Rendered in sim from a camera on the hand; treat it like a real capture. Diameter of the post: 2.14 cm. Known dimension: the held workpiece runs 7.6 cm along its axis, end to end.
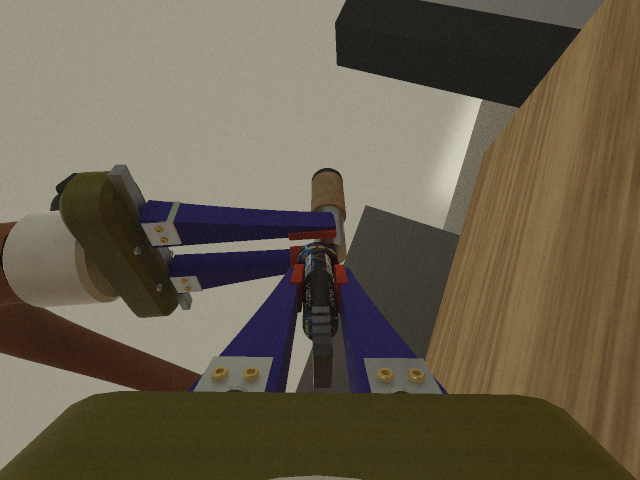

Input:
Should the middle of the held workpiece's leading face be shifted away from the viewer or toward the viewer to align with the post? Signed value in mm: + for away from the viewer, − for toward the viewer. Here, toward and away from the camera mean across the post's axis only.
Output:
1

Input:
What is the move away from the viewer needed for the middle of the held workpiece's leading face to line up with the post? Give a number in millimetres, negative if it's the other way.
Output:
1

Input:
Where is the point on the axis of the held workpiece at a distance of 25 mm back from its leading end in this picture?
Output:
(318, 286)

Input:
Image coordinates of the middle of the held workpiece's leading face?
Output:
(317, 258)

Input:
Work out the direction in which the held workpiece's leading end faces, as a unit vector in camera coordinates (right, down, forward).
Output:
[-0.04, -0.58, 0.82]

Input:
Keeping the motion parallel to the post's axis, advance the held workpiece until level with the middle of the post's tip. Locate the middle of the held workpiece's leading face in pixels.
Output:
(317, 254)

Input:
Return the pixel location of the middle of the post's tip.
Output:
(329, 255)

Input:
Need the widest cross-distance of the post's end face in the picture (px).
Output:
33

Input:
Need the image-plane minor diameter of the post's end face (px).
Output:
23

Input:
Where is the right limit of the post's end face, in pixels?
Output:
(346, 255)

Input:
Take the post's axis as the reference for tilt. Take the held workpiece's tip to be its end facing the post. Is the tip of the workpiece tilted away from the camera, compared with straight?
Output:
Yes

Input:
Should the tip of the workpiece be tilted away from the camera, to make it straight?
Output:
No
